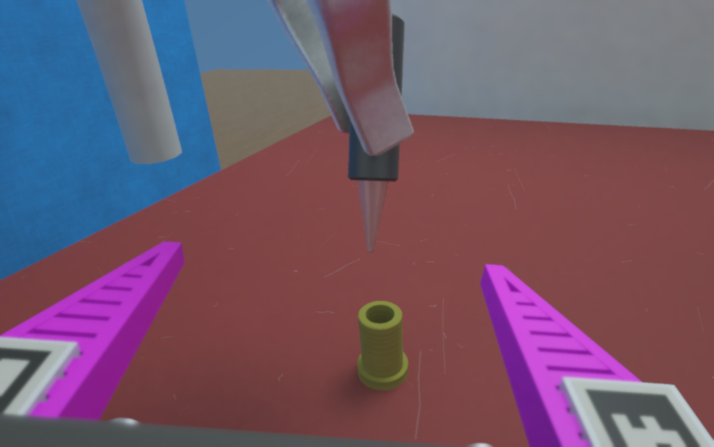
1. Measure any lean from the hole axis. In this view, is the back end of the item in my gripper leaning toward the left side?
No
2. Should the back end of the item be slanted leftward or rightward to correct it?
It should be slanted leftward.
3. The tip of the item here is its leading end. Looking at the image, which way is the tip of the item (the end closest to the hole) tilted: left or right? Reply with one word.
left
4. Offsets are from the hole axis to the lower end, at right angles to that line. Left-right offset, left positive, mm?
2.3 mm
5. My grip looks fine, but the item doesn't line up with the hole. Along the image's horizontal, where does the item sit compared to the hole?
To the left of it.
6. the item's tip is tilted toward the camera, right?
yes
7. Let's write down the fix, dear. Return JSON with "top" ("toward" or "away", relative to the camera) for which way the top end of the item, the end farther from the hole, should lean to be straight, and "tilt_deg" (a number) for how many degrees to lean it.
{"top": "toward", "tilt_deg": 22}
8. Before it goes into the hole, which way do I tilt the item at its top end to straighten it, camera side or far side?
Camera side
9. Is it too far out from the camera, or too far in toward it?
Too far in toward the camera, 5.4 mm.
